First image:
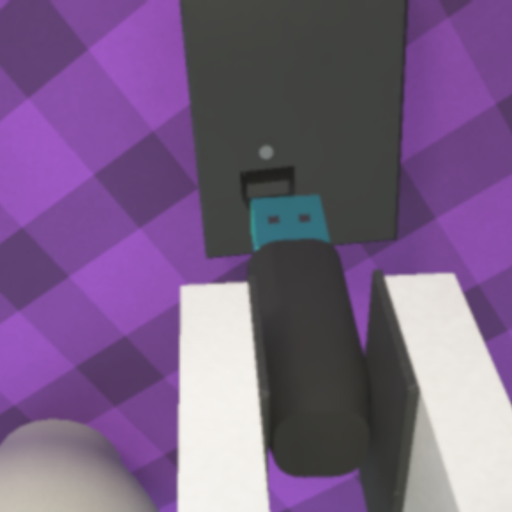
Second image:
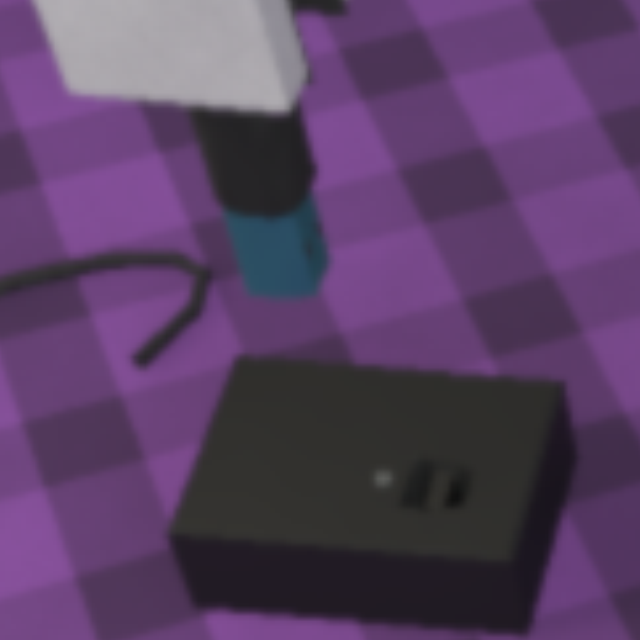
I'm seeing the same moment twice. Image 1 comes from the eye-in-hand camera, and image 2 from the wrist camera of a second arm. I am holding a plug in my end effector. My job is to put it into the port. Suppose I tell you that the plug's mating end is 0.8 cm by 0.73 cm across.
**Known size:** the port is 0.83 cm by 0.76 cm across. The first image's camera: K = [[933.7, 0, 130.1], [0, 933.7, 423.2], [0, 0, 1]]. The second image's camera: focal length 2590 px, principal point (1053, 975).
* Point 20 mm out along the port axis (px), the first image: (278, 258)
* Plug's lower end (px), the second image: (292, 276)
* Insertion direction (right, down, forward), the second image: [-0.02, 0.56, 0.82]
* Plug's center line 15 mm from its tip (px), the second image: (260, 164)
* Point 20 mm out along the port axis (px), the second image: (407, 357)
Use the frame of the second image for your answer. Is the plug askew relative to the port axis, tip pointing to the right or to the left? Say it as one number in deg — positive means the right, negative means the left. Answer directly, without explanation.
0
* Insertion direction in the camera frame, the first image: [0.04, -0.65, 0.76]
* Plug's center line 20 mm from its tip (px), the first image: (299, 315)
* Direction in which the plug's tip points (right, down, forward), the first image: [0.04, -0.65, 0.76]
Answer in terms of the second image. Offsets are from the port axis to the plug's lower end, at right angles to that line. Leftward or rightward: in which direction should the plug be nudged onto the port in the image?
Rightward
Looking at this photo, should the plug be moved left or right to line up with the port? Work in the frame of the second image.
It should be moved right.
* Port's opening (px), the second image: (438, 485)
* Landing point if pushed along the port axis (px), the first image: (267, 122)
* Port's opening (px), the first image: (268, 191)
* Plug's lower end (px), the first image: (284, 223)
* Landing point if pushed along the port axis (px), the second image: (347, 474)
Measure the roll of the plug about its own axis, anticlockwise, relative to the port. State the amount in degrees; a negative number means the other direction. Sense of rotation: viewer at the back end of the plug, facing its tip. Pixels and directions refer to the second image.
-3
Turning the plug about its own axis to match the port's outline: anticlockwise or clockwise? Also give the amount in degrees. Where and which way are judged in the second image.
3 degrees anticlockwise
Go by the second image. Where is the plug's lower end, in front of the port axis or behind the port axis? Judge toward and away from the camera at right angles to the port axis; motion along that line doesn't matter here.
Behind
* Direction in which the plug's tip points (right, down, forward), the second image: [-0.02, 0.56, 0.82]
